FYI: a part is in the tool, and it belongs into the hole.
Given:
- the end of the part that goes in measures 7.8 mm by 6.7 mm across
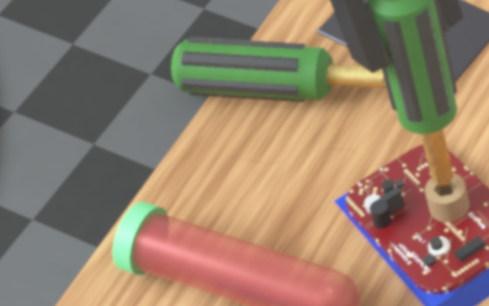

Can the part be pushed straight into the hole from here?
Yes. It's lined up and straight, so guide it straight in.
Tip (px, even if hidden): (443, 179)
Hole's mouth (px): (445, 188)
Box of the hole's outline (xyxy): [433, 179, 456, 196]
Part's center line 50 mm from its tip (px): (419, 79)
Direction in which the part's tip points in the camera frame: [0.10, 0.69, 0.72]
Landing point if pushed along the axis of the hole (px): (445, 187)
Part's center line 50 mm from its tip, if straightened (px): (419, 79)
